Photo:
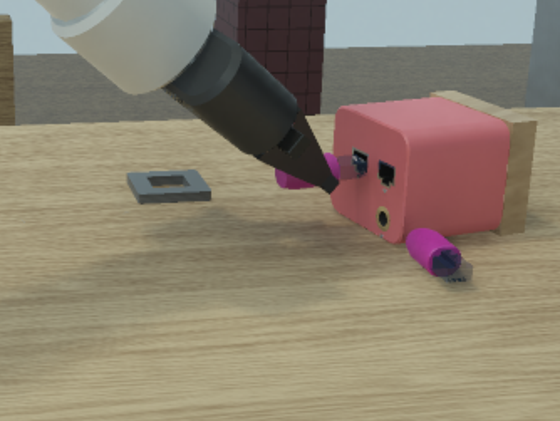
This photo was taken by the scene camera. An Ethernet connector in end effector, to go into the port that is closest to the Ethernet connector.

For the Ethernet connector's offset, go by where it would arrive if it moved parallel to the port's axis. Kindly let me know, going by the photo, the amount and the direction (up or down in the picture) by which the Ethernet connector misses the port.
Down, 2.6 mm
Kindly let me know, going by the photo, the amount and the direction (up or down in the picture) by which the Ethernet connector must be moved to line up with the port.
Up, 2.6 mm
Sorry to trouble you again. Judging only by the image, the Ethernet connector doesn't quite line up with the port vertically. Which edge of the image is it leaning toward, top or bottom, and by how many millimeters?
Bottom, 2.6 mm
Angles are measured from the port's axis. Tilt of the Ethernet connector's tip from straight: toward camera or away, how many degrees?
Toward, 5°
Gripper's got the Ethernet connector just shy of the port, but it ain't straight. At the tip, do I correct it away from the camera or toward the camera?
Away
